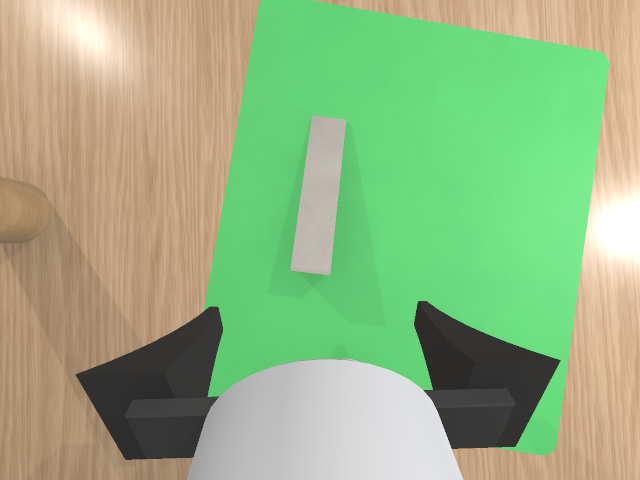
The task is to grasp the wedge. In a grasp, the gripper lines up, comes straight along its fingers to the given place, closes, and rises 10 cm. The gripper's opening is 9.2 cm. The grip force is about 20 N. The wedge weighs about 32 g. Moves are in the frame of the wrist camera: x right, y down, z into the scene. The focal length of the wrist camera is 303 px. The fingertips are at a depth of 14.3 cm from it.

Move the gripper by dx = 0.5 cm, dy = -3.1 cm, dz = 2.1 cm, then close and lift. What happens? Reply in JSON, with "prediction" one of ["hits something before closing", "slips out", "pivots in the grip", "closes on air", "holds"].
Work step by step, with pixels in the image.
Open fingertips: [242, 249] and [412, 245]
Their height above the table: 3.5 cm
Way in: clear.
Between the pads: nothing. They close 0.5 cm short of it.
Answer: {"prediction": "closes on air"}
